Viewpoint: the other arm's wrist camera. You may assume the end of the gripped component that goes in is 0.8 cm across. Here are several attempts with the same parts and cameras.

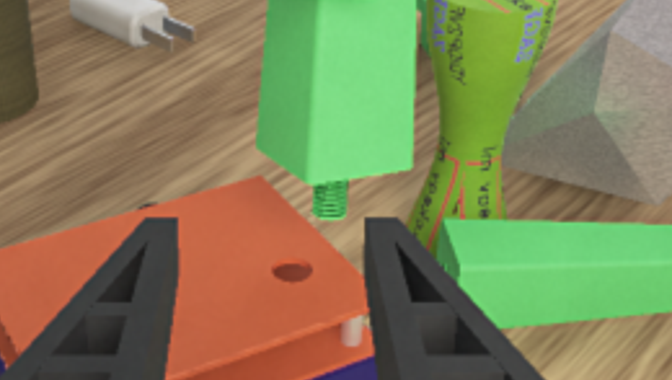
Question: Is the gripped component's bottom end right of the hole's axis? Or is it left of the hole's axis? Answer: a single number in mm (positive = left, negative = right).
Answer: -7.7
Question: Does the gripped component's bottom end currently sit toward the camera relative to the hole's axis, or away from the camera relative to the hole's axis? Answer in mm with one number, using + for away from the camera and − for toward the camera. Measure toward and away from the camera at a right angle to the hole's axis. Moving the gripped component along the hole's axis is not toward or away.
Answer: +2.5
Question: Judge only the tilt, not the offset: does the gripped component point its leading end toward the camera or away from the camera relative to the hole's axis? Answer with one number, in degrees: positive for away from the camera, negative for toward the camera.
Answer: -12
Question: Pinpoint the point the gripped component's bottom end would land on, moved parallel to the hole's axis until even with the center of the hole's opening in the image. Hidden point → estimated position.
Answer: (325,265)
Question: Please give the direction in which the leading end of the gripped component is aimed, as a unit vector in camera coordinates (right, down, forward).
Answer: [-0.03, 0.90, 0.43]

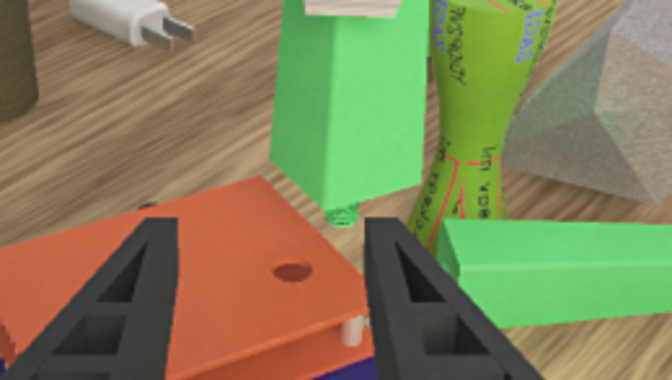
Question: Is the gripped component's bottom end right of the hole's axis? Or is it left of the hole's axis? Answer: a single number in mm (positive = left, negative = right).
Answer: -10.5
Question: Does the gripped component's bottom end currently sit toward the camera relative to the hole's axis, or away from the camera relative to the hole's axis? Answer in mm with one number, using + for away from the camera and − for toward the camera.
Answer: +12.0
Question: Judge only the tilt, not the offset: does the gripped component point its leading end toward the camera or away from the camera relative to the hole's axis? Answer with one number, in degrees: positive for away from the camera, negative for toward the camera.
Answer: -1
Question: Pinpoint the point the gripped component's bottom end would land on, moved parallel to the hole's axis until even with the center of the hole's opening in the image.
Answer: (339,241)
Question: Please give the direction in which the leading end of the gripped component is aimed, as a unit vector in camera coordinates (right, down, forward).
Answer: [-0.02, 0.81, 0.58]

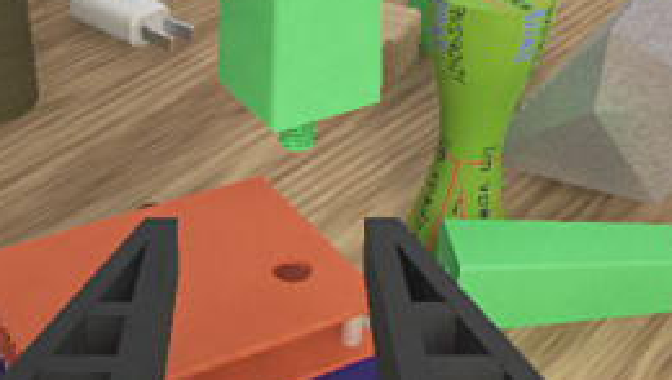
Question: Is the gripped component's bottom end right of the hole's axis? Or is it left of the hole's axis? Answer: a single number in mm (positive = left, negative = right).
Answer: +0.2
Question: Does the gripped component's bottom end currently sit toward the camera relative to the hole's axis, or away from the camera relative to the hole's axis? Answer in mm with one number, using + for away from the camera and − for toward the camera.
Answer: +6.1
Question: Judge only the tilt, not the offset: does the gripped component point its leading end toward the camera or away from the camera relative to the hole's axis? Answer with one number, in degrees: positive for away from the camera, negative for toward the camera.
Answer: +2
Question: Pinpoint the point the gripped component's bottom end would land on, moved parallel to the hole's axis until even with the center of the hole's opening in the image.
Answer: (291,253)
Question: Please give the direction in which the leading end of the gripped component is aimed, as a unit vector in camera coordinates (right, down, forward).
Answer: [0.00, 0.78, 0.63]

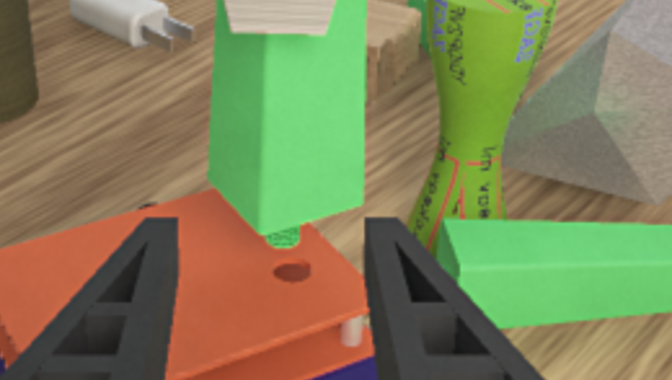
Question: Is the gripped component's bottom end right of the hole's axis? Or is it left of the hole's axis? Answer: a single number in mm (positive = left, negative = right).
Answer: +2.4
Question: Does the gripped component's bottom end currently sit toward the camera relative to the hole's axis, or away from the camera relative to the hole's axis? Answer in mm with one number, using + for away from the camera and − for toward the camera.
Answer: +1.2
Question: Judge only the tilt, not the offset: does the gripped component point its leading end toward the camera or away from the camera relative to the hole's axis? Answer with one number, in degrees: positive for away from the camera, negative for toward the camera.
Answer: 0
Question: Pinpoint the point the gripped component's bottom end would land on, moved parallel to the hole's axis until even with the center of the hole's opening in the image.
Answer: (281,266)
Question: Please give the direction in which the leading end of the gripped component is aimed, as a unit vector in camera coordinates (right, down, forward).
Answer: [-0.02, 0.80, 0.60]

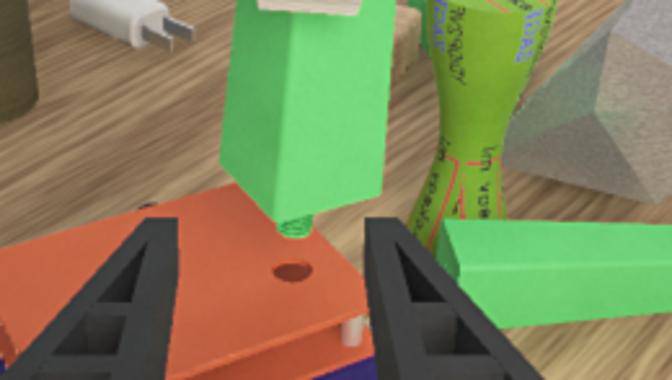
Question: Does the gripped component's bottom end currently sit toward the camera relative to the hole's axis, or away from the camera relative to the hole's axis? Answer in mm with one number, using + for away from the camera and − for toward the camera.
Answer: -5.0
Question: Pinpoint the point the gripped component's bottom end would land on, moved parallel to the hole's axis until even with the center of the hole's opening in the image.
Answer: (291,283)
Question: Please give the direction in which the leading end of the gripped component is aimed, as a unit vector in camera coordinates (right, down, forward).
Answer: [-0.06, 0.80, 0.60]

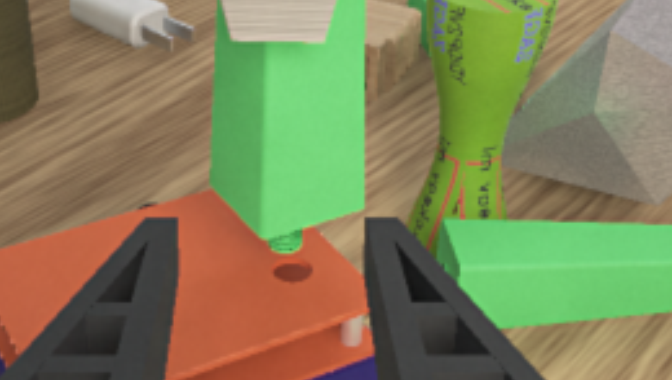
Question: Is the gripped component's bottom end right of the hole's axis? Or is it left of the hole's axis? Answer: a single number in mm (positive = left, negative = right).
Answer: +1.9
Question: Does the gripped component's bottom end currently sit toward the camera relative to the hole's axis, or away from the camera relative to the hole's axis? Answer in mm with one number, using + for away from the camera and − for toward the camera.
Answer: +2.0
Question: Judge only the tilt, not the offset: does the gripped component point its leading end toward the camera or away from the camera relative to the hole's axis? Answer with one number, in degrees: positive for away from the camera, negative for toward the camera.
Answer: 0
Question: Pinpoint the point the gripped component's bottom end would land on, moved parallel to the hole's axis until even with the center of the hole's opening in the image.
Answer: (284,264)
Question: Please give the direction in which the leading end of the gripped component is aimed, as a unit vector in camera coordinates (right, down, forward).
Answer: [-0.01, 0.80, 0.59]

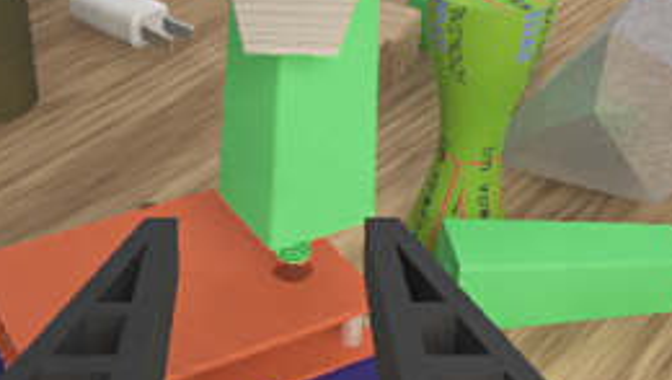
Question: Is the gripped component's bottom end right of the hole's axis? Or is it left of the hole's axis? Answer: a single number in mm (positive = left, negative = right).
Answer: 0.0
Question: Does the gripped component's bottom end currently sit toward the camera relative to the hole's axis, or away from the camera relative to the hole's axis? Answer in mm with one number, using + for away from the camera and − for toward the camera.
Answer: 0.0
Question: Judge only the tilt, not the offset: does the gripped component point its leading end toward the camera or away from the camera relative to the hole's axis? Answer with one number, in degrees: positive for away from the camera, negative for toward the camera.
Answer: 0
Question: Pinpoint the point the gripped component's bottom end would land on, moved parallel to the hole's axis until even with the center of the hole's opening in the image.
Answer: (292,269)
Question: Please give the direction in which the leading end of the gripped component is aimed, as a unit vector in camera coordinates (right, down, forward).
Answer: [-0.02, 0.80, 0.60]

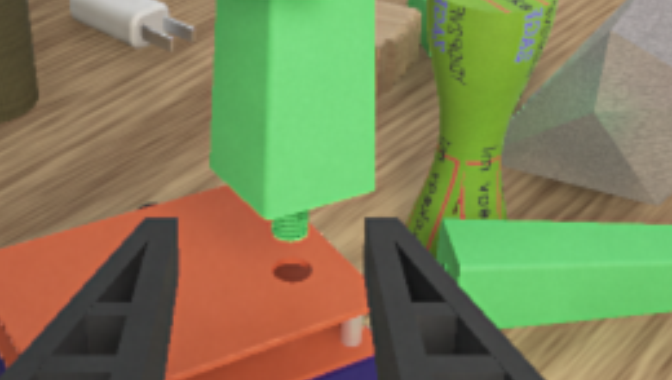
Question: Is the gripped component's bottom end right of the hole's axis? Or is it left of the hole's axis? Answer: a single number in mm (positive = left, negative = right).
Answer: +0.8
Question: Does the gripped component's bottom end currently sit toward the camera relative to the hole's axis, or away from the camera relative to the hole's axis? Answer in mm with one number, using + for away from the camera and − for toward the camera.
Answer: -9.1
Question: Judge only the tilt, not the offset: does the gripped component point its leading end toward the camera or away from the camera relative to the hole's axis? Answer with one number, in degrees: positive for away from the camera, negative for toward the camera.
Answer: -3
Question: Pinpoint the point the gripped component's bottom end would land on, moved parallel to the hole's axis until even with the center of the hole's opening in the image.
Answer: (287,294)
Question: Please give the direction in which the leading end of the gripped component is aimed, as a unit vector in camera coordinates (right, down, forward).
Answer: [-0.01, 0.84, 0.55]
